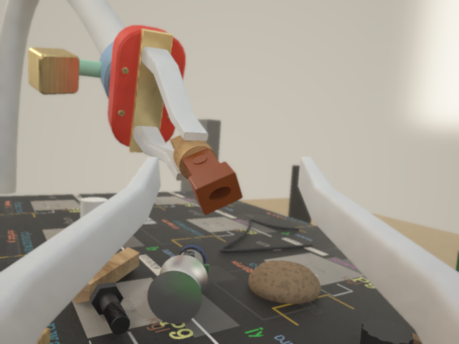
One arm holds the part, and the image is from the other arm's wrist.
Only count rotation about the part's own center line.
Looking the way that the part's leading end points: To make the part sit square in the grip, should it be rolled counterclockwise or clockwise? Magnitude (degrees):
Counterclockwise, 28°
